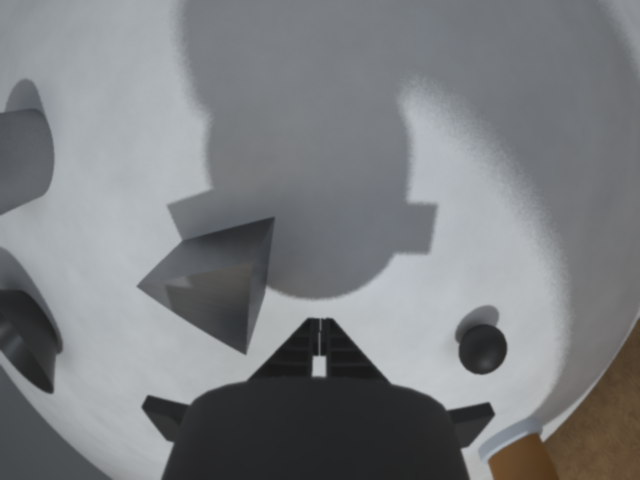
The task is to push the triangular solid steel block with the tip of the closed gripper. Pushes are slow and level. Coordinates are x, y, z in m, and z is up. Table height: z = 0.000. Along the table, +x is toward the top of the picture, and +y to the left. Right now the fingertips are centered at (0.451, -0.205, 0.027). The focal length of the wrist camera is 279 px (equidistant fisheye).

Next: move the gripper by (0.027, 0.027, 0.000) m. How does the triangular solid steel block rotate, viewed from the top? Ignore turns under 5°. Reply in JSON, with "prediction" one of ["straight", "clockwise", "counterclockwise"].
{"prediction": "counterclockwise"}

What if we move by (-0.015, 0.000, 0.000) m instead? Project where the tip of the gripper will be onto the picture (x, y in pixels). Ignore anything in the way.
(320, 348)

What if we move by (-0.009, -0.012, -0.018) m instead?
(344, 314)

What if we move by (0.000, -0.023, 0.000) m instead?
(371, 324)
